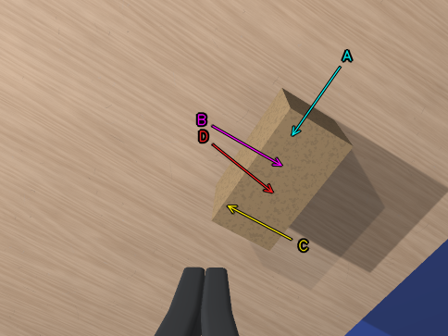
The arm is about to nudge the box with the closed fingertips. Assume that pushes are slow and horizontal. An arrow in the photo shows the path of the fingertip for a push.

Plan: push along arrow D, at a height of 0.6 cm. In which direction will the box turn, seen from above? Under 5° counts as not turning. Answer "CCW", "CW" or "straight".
CCW
